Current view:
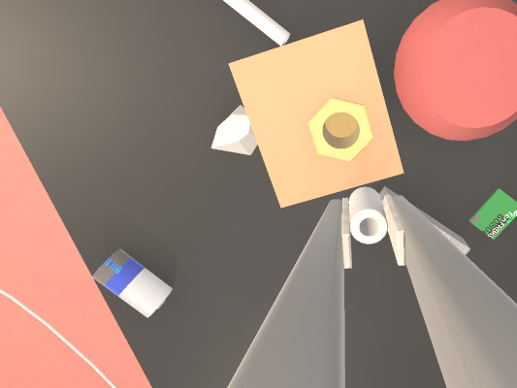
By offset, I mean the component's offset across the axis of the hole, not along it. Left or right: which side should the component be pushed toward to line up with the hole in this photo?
left
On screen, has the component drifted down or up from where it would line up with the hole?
Down
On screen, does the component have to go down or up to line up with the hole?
Up
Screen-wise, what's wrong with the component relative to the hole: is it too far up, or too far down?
It's too far down on the screen.
